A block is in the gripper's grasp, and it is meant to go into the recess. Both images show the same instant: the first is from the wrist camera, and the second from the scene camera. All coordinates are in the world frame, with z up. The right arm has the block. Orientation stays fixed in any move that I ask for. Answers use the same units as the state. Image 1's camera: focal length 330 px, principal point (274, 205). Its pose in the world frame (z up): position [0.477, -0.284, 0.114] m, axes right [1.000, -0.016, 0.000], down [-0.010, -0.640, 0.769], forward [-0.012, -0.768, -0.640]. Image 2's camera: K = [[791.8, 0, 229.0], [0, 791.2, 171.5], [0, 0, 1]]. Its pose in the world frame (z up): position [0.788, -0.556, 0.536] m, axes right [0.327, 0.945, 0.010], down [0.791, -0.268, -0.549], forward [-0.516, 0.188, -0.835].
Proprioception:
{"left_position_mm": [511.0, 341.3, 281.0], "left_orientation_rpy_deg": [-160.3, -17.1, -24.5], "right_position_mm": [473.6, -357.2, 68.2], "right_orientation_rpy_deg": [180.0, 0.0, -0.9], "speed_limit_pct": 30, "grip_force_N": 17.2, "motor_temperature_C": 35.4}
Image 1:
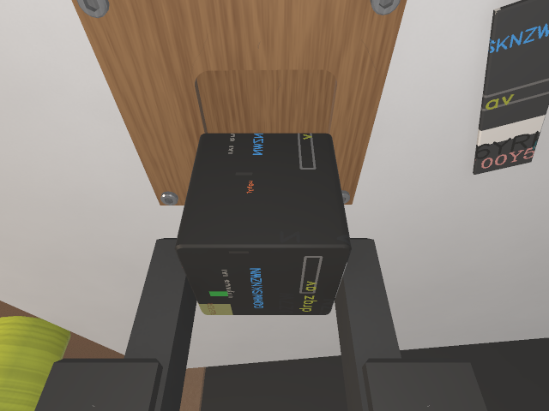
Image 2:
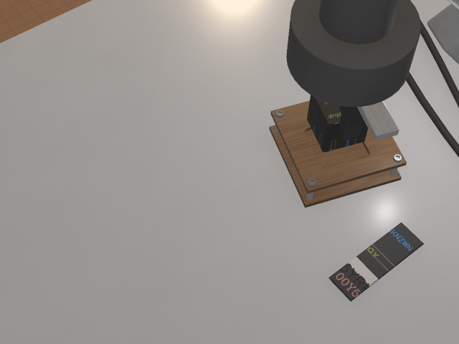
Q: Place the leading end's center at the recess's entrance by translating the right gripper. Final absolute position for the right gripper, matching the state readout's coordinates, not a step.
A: [473.5, -353.6, 49.2]
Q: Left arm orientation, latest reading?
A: [-160.3, -17.1, -24.5]
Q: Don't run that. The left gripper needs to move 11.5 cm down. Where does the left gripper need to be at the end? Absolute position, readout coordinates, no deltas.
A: [511.0, 341.3, 166.0]
